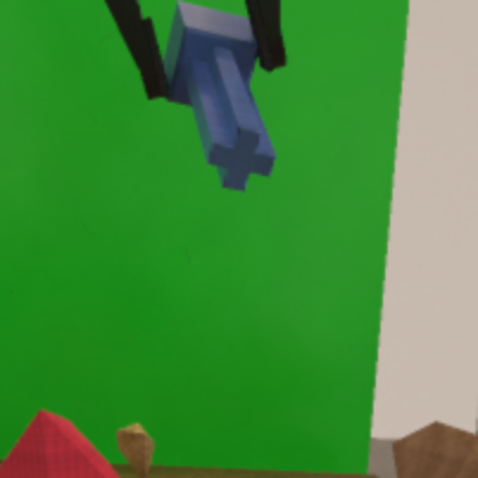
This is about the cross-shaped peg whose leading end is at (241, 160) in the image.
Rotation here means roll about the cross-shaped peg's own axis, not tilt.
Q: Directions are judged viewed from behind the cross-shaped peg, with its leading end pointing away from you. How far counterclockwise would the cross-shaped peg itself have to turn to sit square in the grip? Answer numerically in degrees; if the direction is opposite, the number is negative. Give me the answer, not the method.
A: -27.6
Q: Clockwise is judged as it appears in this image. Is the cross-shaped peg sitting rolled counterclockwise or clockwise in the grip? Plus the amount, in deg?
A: clockwise, 27.6°
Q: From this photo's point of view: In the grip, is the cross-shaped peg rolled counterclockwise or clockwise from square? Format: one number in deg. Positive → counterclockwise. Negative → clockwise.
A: -27.6
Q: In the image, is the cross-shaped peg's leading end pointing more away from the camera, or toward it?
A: toward
